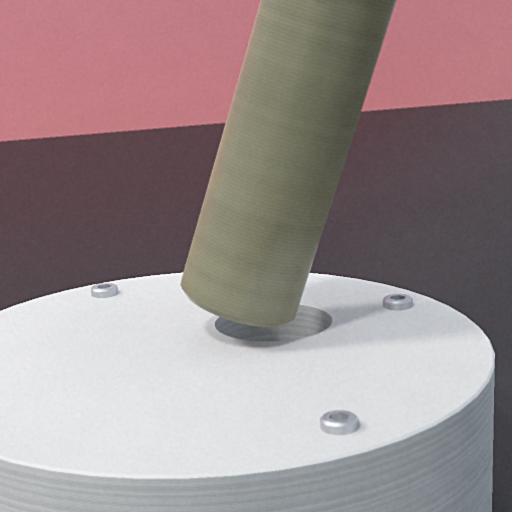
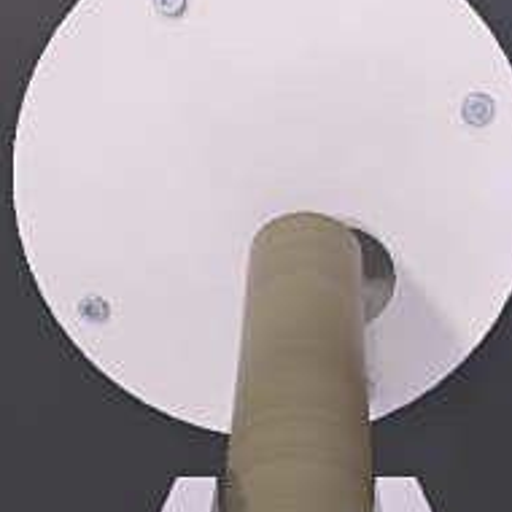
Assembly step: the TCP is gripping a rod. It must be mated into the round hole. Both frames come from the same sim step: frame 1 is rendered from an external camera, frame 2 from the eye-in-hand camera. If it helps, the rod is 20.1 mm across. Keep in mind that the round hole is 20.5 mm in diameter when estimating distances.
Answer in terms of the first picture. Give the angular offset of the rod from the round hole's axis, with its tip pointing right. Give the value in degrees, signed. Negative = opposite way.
-19
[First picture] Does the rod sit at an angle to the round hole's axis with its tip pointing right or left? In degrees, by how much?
Left, 19 degrees
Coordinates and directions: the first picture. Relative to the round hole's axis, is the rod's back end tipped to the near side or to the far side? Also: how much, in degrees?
Near side, 1 degree
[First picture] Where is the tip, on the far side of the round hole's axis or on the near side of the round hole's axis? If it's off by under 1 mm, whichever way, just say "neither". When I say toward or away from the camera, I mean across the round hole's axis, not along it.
Near side
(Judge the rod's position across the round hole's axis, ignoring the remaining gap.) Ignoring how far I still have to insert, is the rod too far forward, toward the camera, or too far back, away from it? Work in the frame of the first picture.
It's too far forward.
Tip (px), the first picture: [236, 304]
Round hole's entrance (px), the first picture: [273, 321]
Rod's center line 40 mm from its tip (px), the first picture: [306, 72]
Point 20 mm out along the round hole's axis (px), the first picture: [268, 209]
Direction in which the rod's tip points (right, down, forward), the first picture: [-0.27, 0.92, 0.30]
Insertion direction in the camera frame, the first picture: [0.06, 0.95, 0.29]
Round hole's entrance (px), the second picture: [340, 280]
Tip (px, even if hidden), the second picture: [305, 256]
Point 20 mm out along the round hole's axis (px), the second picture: [345, 321]
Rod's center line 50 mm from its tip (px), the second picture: [299, 475]
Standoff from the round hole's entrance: 5.6 mm
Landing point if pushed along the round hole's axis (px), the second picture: [305, 246]
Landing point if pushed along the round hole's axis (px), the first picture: [237, 336]
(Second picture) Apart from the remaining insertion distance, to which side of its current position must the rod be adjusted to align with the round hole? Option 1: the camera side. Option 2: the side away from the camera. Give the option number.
2
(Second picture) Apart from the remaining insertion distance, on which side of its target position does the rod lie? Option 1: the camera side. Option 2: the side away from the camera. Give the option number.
1
